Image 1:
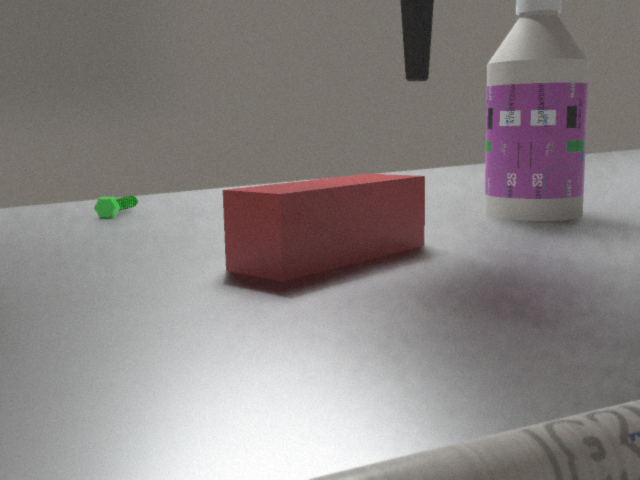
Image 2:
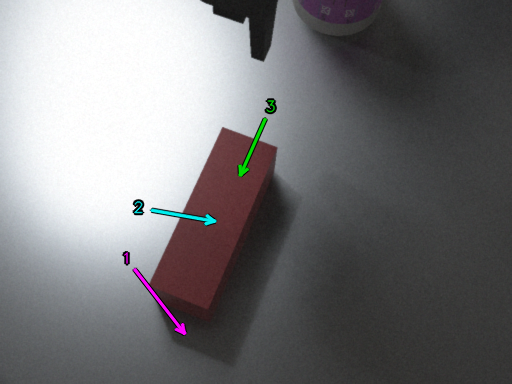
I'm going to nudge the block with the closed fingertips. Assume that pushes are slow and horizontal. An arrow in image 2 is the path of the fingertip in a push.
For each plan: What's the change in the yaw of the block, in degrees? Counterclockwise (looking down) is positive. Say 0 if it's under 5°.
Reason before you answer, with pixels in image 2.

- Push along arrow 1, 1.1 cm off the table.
Center of mass: (216, 223)
Path: (135, 269) to (184, 333)
Looking along the push, its line passes 5.8 cm right of the center of mass.
Pushing on the right turns it counterclockwise.
Answer: 20
